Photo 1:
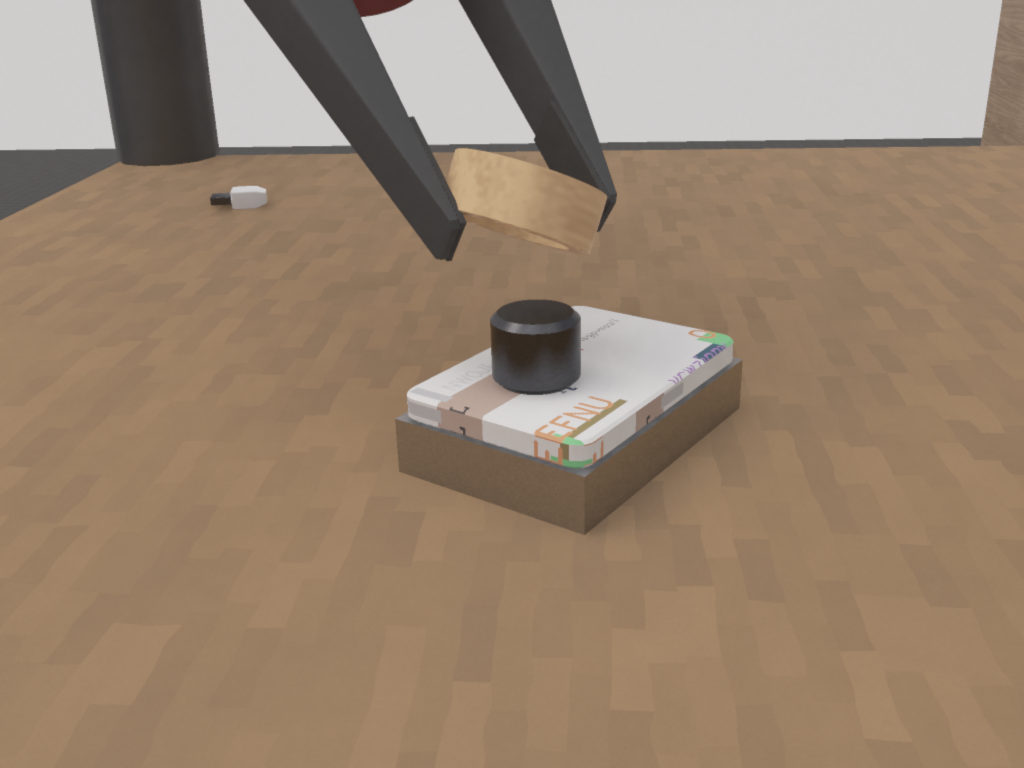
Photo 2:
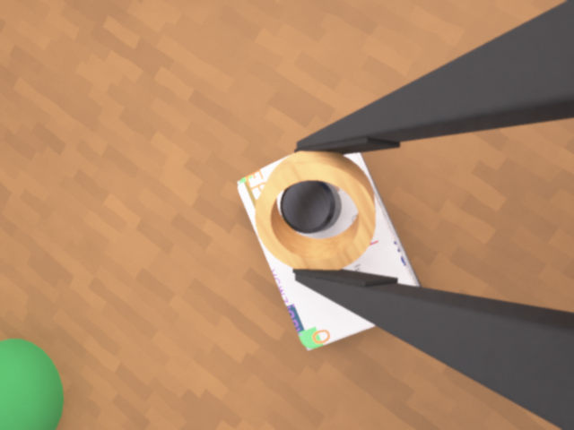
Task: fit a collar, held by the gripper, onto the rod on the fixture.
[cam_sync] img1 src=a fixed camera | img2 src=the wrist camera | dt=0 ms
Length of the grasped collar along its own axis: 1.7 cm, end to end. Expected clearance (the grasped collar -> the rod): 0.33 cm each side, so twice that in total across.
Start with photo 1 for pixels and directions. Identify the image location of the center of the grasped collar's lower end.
(513, 232)
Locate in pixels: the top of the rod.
(535, 311)
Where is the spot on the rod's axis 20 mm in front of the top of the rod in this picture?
(534, 242)
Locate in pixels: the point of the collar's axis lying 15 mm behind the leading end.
(529, 180)
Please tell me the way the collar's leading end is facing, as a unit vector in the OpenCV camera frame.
[-0.29, 0.95, 0.07]
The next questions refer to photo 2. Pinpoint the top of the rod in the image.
(306, 205)
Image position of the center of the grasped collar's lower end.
(317, 202)
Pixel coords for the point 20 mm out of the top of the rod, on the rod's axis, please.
(294, 204)
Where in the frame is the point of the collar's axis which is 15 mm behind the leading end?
(314, 219)
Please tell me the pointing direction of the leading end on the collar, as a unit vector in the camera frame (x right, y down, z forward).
[0.14, -0.43, 0.89]
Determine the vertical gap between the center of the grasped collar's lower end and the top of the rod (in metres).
0.0208 m
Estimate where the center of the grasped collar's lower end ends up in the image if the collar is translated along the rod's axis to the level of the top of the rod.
(327, 203)
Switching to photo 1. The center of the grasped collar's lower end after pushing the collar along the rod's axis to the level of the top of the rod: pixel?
(515, 302)
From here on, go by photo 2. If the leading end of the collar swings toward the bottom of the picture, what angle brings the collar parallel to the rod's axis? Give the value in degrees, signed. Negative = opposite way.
25
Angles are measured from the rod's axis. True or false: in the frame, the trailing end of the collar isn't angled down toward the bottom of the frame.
False
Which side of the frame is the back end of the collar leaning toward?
Right
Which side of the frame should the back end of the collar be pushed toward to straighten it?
Left
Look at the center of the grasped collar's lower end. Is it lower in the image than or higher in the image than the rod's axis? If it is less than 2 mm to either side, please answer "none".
none
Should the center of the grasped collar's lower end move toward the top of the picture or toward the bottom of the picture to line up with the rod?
Down
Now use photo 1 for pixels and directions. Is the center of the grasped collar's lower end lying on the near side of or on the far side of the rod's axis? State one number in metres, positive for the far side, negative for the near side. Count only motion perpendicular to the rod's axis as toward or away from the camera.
0.0081
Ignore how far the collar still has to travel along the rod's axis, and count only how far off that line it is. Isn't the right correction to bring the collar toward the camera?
Yes
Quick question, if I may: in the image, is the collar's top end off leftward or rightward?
It is off 18° rightward.
